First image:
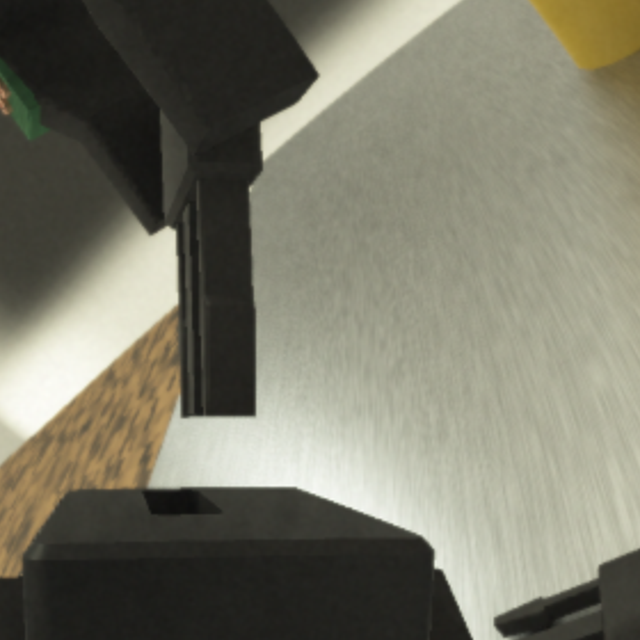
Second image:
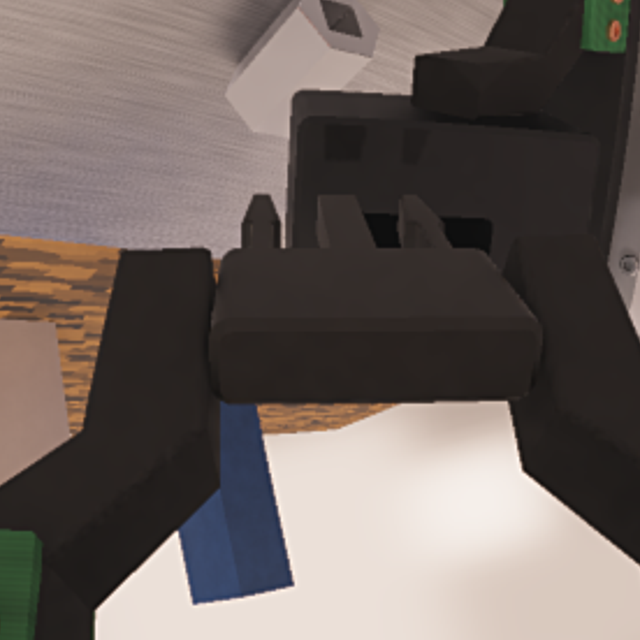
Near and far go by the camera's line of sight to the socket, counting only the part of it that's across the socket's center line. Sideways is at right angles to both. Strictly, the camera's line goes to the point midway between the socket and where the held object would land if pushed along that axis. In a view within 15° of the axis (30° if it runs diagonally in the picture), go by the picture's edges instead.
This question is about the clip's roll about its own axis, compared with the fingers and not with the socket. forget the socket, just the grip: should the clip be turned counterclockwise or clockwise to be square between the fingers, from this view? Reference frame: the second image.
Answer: counterclockwise

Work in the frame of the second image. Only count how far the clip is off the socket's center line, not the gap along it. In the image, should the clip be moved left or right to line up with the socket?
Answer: Right

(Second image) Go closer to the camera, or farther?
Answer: Farther.

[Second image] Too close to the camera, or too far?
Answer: Too close.

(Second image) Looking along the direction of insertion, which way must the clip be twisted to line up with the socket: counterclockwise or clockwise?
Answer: clockwise

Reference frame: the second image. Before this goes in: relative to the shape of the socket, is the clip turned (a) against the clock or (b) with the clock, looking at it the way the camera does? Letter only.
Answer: a

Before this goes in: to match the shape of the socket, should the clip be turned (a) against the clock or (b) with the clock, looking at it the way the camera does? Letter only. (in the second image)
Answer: b
